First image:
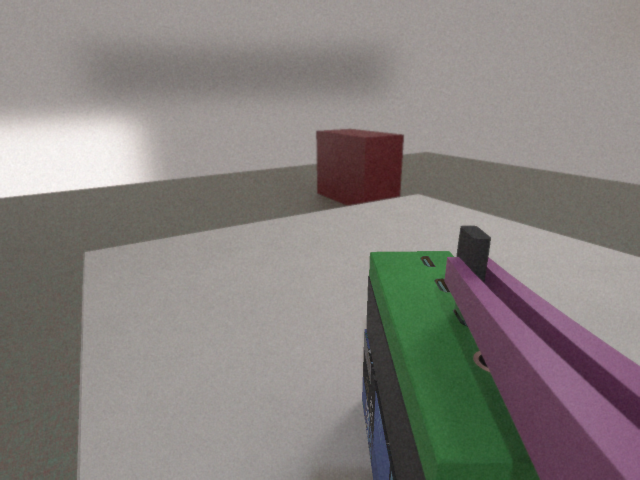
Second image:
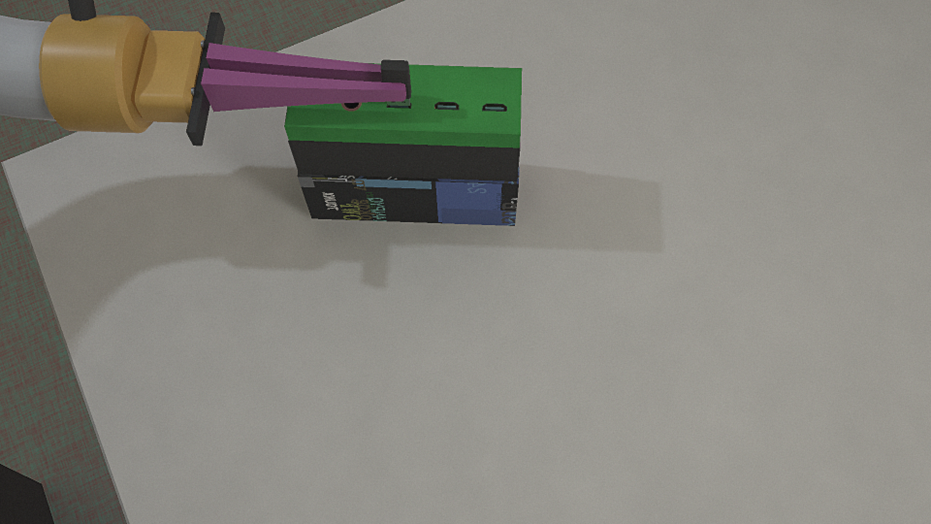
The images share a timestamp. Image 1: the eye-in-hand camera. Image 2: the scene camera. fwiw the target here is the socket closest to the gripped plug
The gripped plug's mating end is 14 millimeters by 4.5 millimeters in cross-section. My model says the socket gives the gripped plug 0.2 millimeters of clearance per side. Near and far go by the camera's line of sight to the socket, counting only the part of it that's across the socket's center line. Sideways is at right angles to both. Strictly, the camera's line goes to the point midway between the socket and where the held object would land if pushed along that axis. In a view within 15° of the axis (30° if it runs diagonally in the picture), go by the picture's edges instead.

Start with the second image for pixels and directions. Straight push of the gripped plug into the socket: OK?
Yes. It's lined up and straight, so push it straight in.
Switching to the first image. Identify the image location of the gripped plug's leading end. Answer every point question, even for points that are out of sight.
[463, 314]
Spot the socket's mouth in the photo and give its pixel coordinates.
[463, 316]
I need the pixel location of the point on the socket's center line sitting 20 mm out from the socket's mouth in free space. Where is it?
[469, 275]
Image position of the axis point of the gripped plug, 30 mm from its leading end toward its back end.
[472, 249]
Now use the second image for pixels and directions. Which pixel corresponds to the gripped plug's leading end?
[399, 102]
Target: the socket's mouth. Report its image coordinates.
[399, 104]
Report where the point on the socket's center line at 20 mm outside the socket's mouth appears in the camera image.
[396, 84]
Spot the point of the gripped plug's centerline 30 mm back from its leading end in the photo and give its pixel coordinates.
[395, 73]
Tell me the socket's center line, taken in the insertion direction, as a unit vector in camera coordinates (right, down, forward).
[0.00, 0.43, 0.90]
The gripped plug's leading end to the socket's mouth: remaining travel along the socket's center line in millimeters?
1.4 mm
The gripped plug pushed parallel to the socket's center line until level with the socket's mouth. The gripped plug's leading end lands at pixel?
[399, 104]
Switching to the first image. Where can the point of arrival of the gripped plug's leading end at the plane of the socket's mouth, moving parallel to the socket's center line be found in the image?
[463, 316]
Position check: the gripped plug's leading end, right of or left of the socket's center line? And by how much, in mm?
left, 0.1 mm
